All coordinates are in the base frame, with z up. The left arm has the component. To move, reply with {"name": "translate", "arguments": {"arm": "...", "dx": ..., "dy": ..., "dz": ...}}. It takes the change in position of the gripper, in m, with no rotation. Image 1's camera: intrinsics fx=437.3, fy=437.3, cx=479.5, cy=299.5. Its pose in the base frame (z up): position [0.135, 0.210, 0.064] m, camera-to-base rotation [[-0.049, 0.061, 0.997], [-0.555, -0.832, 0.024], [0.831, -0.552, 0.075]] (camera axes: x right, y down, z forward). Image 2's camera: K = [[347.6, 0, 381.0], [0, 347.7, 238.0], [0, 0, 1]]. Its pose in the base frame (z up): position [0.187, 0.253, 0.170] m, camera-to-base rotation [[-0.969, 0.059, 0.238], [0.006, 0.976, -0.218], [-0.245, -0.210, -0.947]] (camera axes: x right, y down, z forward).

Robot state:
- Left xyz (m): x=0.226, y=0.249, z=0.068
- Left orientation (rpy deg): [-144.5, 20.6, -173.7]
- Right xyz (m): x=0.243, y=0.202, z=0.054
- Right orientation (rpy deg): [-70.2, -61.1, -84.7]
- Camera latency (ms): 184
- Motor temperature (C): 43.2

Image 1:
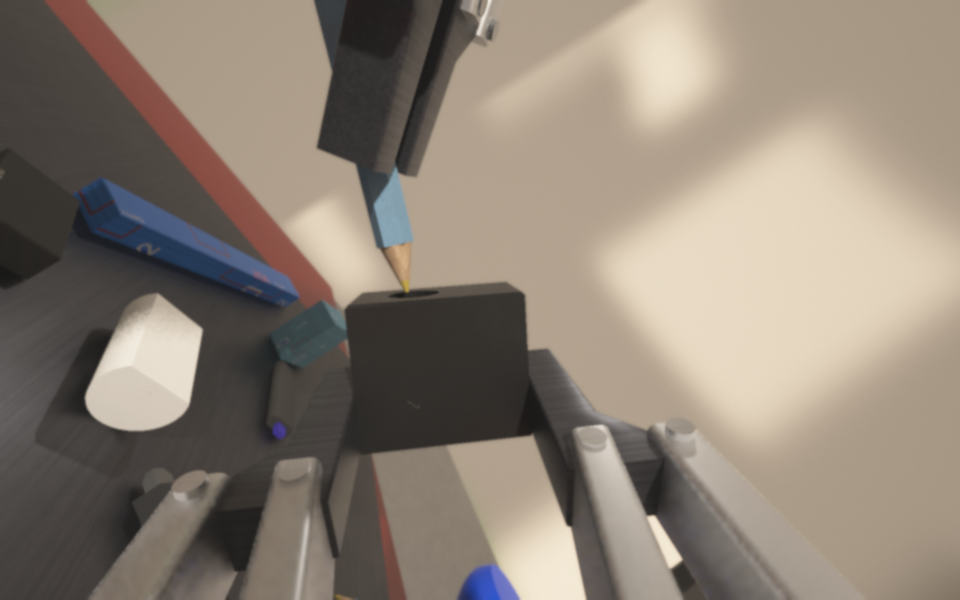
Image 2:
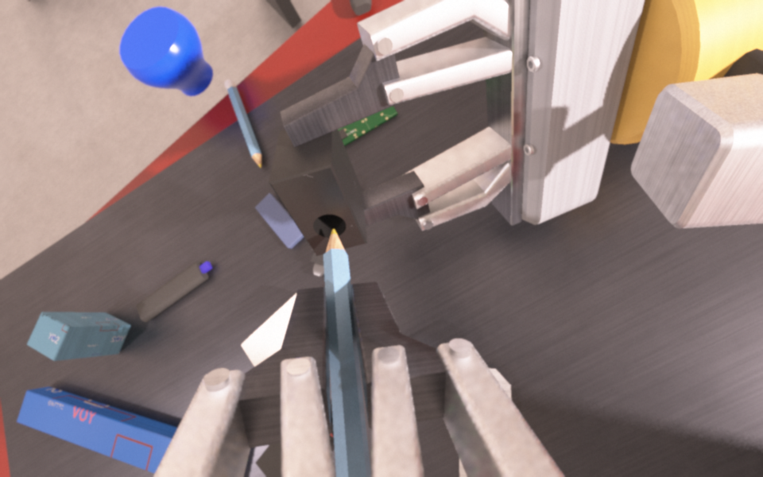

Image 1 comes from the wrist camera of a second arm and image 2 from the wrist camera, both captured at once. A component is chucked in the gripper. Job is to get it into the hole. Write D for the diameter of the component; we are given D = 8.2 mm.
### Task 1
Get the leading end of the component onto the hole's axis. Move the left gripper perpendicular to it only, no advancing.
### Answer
{"name": "translate", "arguments": {"arm": "left", "dx": 0.001, "dy": 0.000, "dz": 0.001}}
